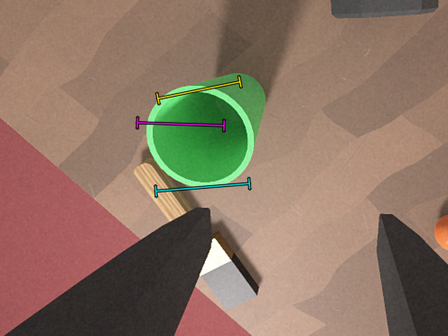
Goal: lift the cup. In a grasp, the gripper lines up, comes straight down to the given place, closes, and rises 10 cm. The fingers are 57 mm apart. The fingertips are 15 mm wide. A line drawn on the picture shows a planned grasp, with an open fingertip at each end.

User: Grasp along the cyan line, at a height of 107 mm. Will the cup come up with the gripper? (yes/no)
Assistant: no
